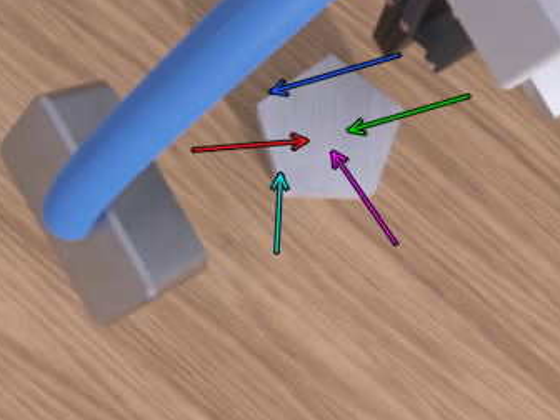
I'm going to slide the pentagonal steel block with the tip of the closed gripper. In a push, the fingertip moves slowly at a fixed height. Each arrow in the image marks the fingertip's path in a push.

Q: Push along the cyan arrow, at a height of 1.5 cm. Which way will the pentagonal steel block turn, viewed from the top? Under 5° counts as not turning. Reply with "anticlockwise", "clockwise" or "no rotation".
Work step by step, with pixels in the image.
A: The push goes from (276, 252) to (280, 174).
In the image, it goes mostly up.
The center of mass is at (325, 136).
The push's line passes left of the center of mass.
Pushing up, left of the center of mass, turns it clockwise.
Answer: clockwise
